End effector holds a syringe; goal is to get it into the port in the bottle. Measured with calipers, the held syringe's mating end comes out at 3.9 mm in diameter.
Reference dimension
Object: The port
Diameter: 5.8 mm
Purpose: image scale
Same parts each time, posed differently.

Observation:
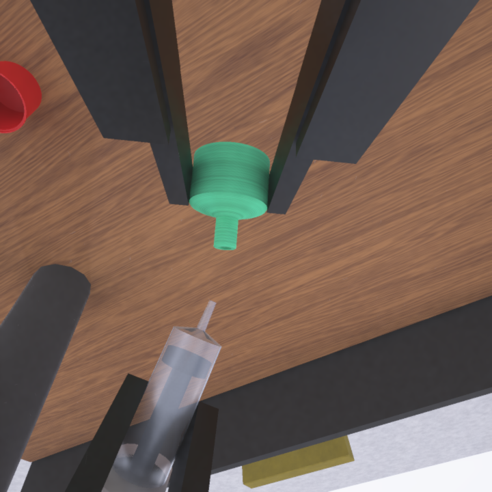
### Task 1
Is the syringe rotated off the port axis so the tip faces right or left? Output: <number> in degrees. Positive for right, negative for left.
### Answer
19
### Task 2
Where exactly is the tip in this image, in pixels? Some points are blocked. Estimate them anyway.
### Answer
(212, 301)

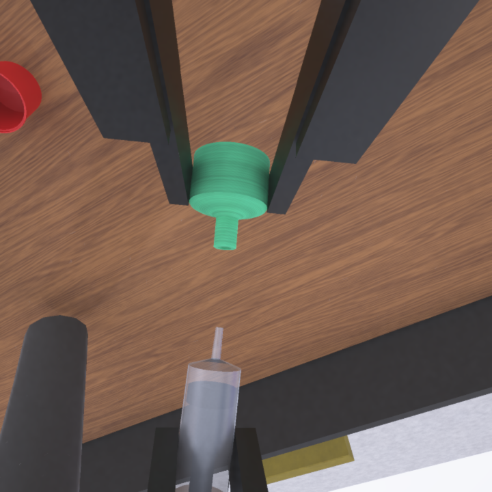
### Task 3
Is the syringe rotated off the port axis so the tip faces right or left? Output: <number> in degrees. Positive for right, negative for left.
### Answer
2
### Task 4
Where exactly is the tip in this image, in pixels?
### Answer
(219, 327)

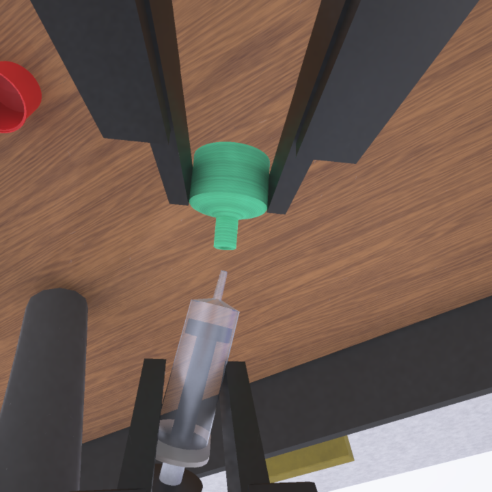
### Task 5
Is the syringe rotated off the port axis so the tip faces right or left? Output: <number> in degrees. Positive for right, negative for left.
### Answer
10
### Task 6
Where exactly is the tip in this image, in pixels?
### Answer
(224, 271)

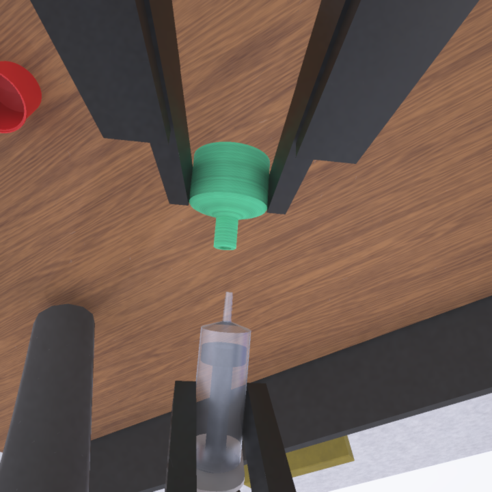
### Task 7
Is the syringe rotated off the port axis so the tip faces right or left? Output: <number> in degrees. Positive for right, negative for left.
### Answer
1
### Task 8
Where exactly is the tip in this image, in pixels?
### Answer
(229, 292)

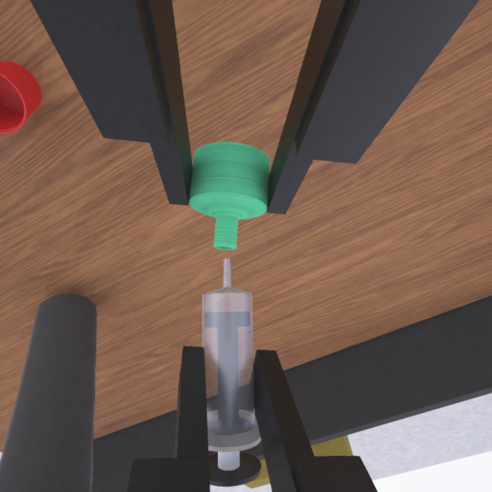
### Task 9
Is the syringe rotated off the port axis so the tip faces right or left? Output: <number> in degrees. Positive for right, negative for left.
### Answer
-5
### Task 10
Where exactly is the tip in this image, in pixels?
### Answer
(226, 258)

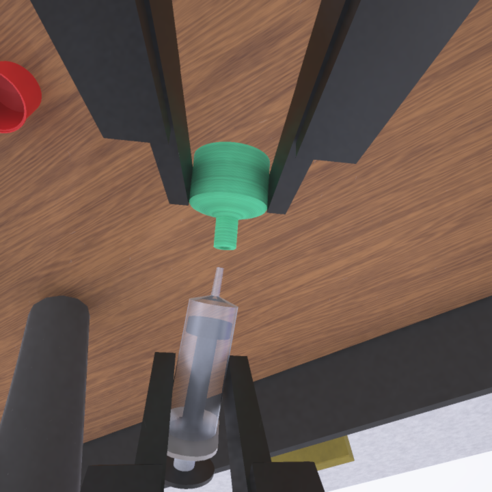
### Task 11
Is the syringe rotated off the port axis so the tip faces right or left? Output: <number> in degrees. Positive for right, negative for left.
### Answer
6
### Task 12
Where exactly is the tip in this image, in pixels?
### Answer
(220, 267)

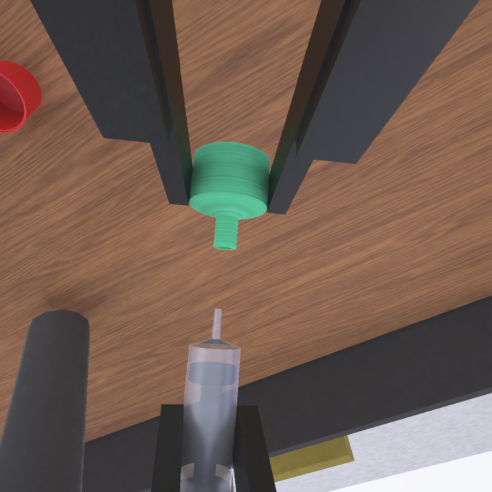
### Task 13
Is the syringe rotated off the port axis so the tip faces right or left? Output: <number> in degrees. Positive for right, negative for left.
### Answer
0
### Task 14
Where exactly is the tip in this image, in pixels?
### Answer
(218, 308)

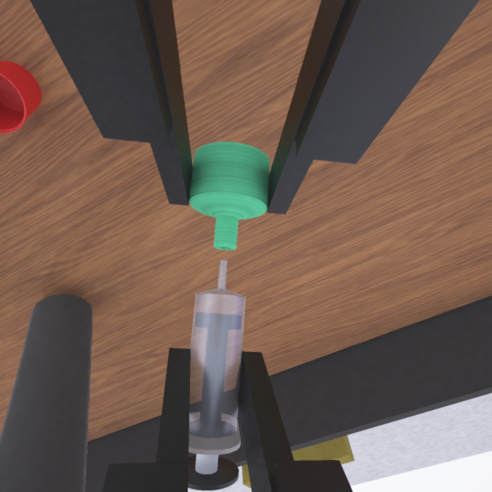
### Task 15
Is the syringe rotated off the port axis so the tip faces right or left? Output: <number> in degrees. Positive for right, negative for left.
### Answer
0
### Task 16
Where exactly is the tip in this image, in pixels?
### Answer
(223, 260)
